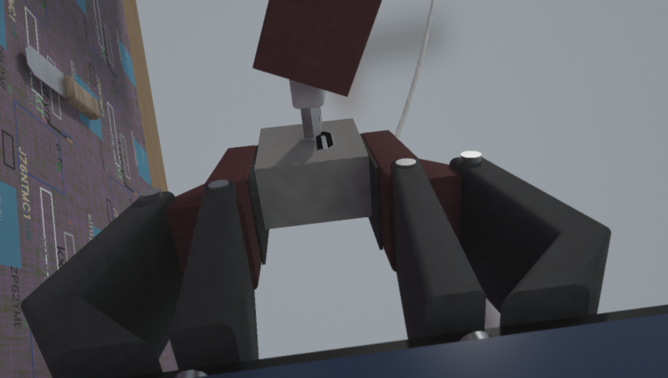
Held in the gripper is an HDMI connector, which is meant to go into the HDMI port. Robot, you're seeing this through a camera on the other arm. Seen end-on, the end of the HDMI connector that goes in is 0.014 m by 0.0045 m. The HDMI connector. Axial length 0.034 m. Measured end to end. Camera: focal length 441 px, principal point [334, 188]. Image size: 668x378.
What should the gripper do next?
Roll the HDMI connector 7° counterclockwise, as seen from its tail end. Shift the HDMI connector 2.7 mm right and 1.5 mm closer to the camera. Then guide it straight in.
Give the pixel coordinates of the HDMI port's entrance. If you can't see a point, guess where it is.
[324, 139]
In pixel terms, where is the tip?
[313, 129]
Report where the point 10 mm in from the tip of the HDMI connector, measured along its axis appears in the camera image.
[309, 96]
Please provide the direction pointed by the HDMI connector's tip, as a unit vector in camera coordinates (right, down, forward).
[0.09, 0.88, 0.46]
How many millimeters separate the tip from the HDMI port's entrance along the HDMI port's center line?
2.9 mm
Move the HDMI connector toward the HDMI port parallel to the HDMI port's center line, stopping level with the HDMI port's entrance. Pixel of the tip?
[314, 138]
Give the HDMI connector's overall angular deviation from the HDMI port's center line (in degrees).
0°
